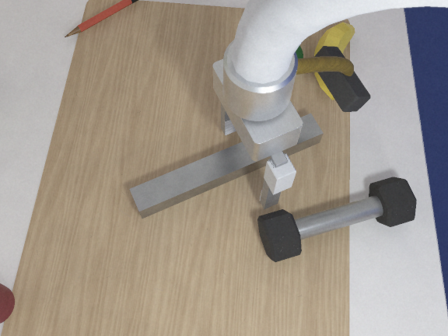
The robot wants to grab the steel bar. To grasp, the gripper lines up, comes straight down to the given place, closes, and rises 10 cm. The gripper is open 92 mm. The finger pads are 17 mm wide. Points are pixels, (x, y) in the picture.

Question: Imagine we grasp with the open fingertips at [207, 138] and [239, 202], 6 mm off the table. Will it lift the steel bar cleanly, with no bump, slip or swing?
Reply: Yes
